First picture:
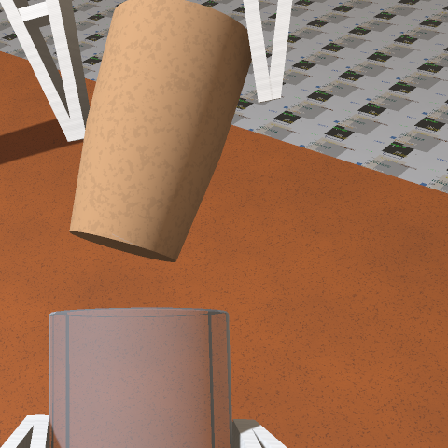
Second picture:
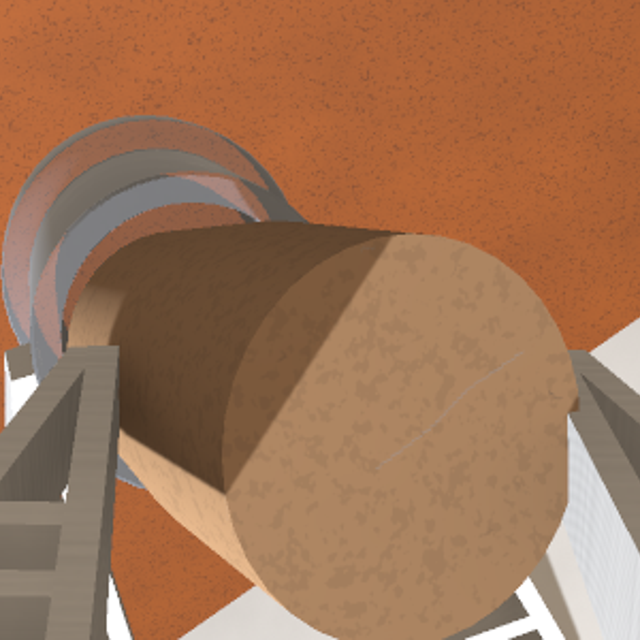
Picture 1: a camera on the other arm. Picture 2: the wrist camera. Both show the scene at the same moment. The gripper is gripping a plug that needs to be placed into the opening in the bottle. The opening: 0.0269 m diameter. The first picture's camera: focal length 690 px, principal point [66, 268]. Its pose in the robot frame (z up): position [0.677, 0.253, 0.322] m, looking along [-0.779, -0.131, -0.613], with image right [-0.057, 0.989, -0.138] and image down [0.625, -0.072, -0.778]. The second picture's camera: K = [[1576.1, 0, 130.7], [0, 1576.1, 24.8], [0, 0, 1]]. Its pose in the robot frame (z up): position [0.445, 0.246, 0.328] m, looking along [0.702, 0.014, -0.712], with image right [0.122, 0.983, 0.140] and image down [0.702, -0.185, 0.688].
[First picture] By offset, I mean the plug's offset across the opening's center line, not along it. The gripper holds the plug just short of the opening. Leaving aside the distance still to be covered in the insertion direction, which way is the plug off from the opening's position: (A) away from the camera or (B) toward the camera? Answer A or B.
A

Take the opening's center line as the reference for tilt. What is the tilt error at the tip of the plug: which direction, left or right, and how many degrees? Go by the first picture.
Left, 16.5°

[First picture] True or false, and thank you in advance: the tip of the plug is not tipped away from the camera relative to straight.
False

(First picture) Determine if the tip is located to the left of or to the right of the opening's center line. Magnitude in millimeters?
3 mm left

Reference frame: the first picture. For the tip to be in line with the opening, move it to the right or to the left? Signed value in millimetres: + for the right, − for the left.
+3
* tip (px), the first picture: [122, 246]
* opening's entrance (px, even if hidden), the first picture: [137, 313]
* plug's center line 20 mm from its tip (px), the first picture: [150, 147]
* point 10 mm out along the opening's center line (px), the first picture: [136, 259]
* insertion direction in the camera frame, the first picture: [0.00, 0.99, -0.12]
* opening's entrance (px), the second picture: [192, 333]
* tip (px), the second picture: [173, 343]
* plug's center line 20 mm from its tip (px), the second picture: [265, 380]
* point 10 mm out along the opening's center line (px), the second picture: [202, 351]
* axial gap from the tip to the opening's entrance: 13 mm
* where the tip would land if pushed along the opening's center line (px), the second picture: [162, 321]
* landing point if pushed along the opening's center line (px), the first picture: [123, 313]

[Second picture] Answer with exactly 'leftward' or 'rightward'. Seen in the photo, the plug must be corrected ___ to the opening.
rightward

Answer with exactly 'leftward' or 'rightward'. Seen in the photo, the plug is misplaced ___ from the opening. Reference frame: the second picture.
leftward
